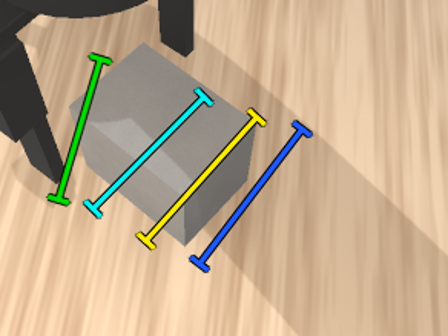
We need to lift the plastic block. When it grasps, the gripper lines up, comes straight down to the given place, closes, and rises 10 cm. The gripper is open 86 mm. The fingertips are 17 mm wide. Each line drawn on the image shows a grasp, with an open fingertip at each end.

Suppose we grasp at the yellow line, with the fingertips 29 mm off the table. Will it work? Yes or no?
Yes
